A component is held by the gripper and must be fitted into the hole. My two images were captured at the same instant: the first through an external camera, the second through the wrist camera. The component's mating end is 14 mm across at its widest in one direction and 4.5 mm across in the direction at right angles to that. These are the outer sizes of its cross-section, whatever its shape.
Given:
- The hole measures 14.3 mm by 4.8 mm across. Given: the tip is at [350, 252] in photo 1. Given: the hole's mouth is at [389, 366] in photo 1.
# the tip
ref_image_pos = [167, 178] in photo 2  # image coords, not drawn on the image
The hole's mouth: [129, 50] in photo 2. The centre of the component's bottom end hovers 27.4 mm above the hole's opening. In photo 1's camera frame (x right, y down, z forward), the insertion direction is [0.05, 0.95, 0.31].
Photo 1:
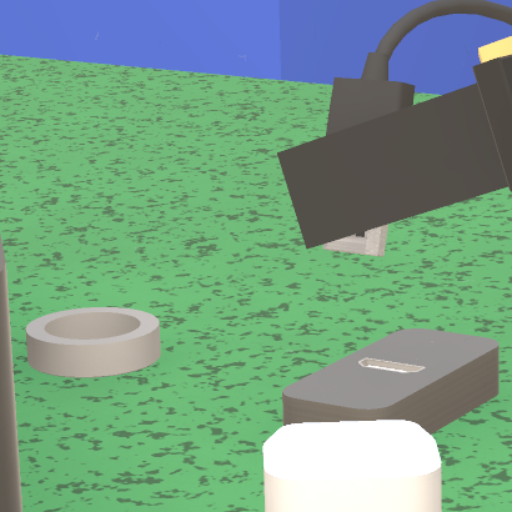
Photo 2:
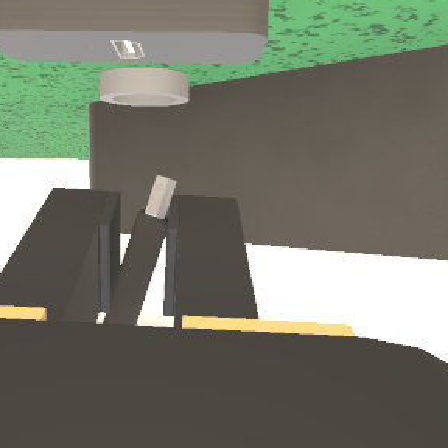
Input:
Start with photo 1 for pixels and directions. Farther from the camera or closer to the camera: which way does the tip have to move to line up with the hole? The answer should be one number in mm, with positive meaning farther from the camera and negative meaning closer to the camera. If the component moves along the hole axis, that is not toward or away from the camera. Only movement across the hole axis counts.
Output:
4.8
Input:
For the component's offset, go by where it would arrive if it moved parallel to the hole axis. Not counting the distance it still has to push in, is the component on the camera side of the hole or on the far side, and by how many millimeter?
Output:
On the camera side, 4.8 mm.
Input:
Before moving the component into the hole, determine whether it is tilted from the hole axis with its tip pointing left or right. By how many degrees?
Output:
9° left
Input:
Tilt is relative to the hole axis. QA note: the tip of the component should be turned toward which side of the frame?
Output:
Right
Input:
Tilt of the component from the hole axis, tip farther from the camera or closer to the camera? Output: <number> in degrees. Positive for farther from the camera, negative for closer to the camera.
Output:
-16
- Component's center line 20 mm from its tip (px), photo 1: [363, 160]
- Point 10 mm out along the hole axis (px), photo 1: [388, 322]
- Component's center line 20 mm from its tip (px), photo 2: [141, 259]
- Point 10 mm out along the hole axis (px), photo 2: [129, 97]
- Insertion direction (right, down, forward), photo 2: [0.01, -0.99, -0.15]
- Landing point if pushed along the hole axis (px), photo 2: [167, 55]
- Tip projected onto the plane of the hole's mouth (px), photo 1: [353, 373]
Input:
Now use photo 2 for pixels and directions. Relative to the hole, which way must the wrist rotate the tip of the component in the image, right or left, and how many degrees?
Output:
Left, 18 degrees
